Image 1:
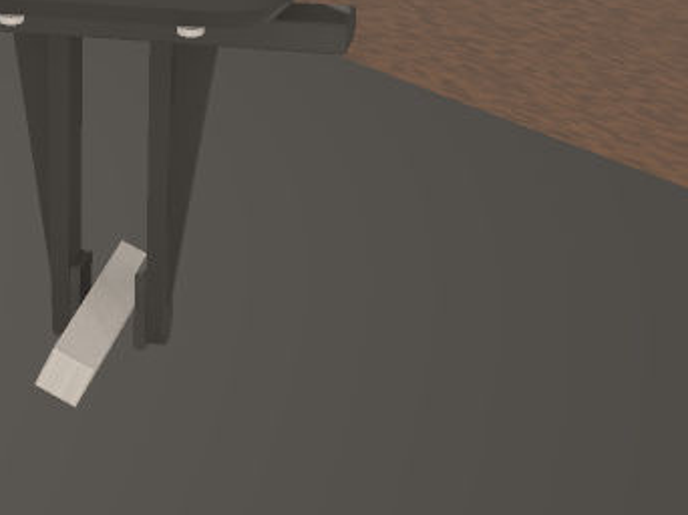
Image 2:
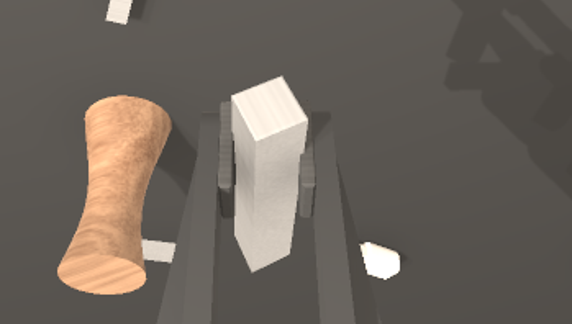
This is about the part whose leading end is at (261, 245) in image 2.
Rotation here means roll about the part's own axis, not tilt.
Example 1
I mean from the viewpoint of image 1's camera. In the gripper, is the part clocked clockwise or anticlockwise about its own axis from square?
Clockwise
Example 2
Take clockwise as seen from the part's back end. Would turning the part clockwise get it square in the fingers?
Yes
